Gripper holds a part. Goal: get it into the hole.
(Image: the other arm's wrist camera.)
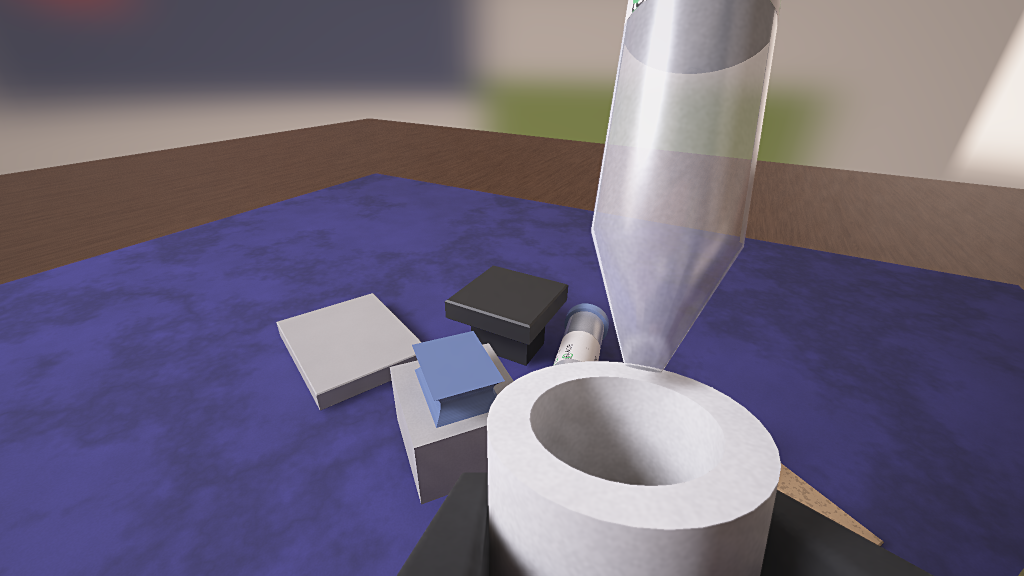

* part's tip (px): (642, 368)
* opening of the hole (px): (622, 419)
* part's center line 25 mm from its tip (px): (666, 218)
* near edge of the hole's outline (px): (615, 482)
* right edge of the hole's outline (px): (724, 436)
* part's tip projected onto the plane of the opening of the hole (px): (641, 386)
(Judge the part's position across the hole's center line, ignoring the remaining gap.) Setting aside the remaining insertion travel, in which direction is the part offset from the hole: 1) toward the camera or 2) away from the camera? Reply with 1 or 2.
2
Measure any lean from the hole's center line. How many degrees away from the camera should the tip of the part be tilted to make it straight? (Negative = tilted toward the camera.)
19°
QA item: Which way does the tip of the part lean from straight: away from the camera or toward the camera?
The tip leans 19° toward the camera.
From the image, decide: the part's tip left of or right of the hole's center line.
right
